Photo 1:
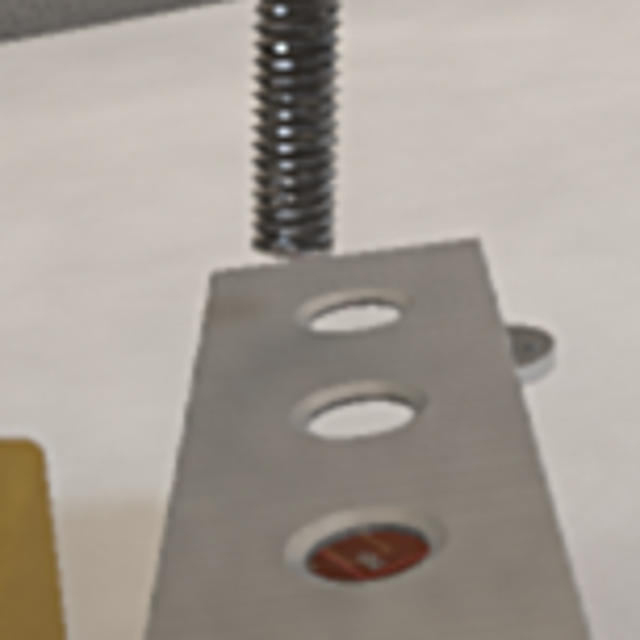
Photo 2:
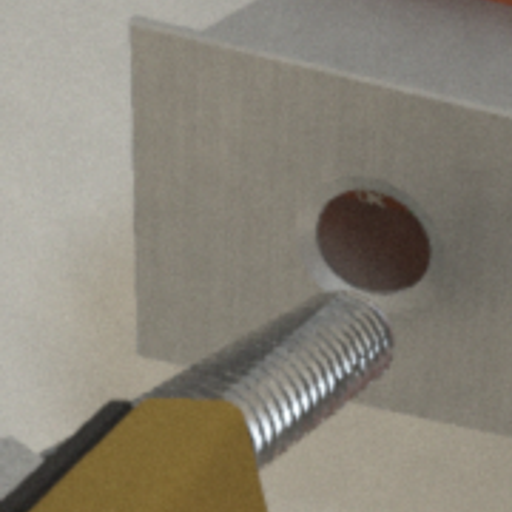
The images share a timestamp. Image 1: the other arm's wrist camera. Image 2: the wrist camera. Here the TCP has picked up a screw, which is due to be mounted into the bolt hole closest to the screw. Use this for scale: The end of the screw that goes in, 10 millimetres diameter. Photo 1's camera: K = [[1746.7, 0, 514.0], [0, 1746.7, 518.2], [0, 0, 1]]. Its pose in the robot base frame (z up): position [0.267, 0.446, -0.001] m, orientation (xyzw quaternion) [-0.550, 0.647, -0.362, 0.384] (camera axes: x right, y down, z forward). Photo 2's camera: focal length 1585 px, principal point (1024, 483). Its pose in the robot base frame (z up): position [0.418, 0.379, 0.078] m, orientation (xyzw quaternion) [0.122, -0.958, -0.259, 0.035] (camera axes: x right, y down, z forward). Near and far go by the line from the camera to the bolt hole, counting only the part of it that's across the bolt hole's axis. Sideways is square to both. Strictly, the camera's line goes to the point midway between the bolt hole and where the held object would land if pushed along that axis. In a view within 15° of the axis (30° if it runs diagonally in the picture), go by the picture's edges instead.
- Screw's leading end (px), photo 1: (293, 250)
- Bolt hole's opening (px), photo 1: (354, 308)
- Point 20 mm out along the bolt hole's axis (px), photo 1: (329, 142)
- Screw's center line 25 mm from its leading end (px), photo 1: (297, 28)
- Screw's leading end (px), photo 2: (346, 338)
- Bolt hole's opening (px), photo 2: (370, 246)
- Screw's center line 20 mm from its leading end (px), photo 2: (254, 399)
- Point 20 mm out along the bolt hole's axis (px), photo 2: (289, 332)
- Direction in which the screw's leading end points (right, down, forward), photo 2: [-0.01, -0.35, 0.94]
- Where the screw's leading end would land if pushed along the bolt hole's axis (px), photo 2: (376, 302)
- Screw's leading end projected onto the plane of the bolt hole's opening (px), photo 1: (304, 317)
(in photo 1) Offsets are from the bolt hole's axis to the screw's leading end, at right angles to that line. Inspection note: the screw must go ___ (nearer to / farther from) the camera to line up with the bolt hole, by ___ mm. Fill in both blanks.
Farther from, 0.7 mm
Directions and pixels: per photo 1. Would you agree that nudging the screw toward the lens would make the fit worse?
Yes
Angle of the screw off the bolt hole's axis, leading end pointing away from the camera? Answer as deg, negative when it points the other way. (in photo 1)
-1
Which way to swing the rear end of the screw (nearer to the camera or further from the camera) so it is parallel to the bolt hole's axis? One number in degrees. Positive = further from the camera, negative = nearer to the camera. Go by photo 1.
-1
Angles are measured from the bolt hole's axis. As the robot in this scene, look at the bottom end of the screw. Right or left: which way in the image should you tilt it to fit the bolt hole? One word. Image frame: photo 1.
right
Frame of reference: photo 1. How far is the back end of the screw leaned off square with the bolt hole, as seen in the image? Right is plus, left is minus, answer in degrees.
10°
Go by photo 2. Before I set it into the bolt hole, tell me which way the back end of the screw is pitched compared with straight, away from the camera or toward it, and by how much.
Toward the camera by 7°
